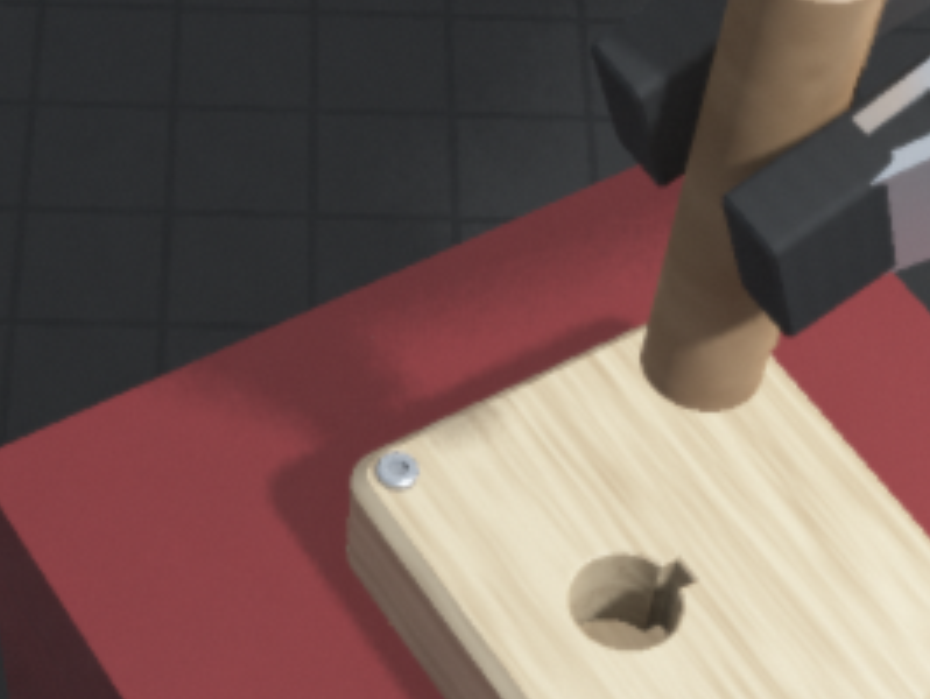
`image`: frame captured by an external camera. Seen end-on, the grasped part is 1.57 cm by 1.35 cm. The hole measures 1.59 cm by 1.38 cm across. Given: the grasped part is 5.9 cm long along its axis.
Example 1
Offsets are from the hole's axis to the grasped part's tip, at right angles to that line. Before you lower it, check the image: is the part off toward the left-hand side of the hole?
No
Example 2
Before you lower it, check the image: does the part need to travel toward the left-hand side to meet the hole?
Yes
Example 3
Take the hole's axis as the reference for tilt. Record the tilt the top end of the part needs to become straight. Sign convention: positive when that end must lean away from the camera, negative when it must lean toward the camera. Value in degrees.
-3°
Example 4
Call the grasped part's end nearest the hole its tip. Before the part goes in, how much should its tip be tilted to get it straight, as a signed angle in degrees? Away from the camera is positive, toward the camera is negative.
+3°
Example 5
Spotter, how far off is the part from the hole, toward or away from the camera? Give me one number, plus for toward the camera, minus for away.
-7.0 mm
